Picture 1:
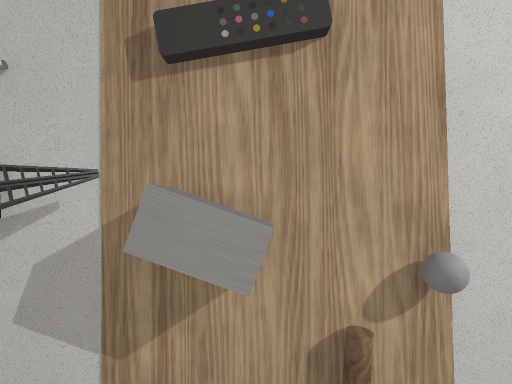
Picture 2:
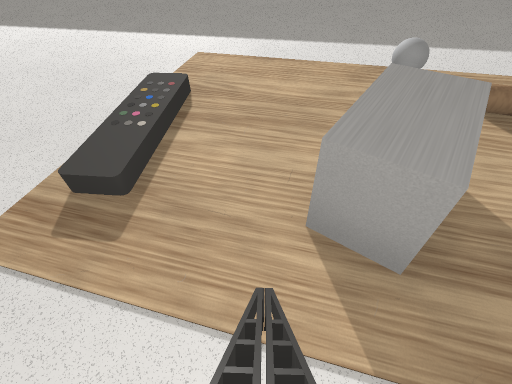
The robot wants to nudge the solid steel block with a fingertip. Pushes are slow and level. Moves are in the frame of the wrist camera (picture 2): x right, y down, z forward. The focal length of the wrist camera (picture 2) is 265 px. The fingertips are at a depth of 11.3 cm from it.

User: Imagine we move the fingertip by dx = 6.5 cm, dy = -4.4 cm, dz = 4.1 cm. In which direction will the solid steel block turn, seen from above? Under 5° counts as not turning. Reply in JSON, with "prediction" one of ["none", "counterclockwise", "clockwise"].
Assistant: {"prediction": "none"}

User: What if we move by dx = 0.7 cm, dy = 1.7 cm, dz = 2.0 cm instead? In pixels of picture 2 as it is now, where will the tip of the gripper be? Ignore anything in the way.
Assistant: (276, 312)

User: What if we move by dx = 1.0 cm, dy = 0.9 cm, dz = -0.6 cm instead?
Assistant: (289, 322)
